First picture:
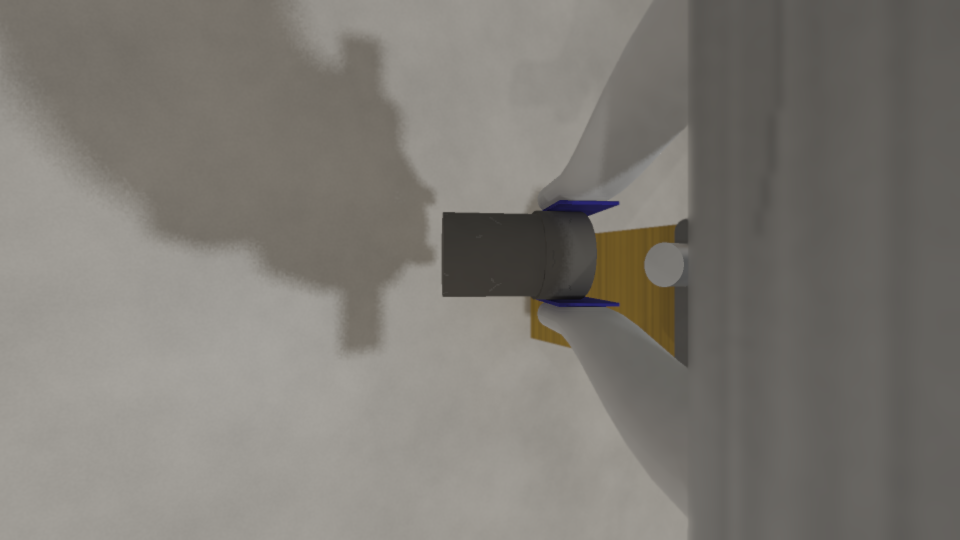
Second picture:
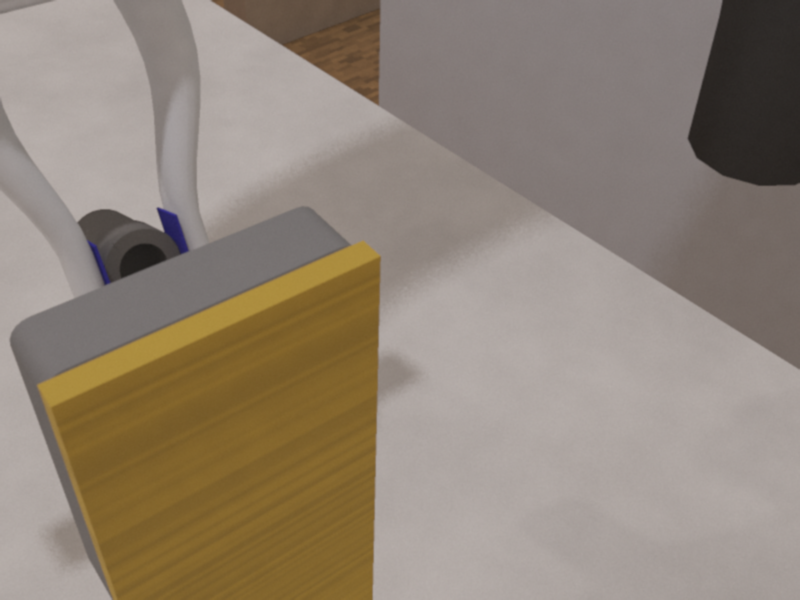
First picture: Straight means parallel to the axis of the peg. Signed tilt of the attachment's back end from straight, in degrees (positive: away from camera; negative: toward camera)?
+22°
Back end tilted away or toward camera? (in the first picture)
away
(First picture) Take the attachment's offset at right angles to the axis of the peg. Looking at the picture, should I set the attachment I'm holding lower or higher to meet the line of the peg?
lower
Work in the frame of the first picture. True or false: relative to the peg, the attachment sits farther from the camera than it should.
False
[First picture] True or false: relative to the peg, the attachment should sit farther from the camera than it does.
True
